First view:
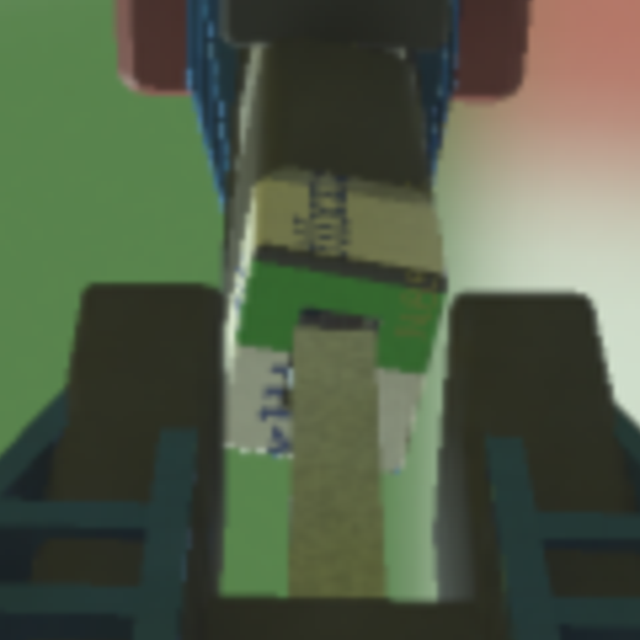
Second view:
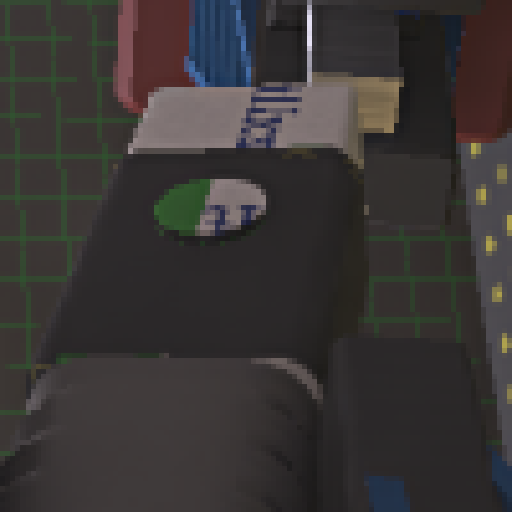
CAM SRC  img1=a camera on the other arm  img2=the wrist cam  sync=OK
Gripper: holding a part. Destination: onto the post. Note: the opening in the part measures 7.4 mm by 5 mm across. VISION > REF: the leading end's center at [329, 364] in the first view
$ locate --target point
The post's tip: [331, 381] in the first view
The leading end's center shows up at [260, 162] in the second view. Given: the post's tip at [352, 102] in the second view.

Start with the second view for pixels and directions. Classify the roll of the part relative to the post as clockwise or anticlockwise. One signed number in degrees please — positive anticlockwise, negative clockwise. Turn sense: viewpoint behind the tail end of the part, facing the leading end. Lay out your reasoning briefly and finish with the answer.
Across its leading end, its midline runs from [159, 163] to [362, 160]
Matched to the post, that would run from [159, 148] to [362, 175]
So it's rolled about 9° anticlockwise
Answer: +9
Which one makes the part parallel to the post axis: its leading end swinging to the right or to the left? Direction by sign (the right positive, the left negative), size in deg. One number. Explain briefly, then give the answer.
Leading end at [260, 162]
30 mm back along its center line: [191, 397]
If it were straight, that would be at [241, 400]
The difference has a component of 50.7 px to the left
At about 17.06 px/mm, that's 50.7 / 17.06 = 3.0 mm
Its tail end leans asin(3.0 / 30) = 6° that way, so its leading end points to the right
Answer: -6
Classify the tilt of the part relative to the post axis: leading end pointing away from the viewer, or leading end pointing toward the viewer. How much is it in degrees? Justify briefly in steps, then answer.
If it were straight, the part would be seen about 28° from end-on
It's seen about 29° from end-on
Its tail end leans 29 - 28 = 1° away from the viewer, so its leading end points toward the viewer
Answer: Toward, 1 degree
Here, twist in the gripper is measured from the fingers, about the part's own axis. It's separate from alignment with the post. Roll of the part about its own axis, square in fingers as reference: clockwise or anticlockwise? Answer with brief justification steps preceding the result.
Across its leading end, its midline runs from [159, 163] to [362, 160]
Square in the fingers, that would run from [159, 148] to [362, 175]
So it's rolled about 10° anticlockwise
Answer: Anticlockwise
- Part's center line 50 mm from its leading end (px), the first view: [320, 76]
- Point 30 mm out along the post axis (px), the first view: [328, 127]
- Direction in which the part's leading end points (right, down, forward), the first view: [-0.01, 0.47, -0.88]
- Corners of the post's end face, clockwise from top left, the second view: [310, 72], [401, 79], [394, 132], [304, 125]
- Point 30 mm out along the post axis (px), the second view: [354, 310]
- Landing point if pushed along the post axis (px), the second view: [265, 93]
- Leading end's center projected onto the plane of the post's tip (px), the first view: [331, 476]
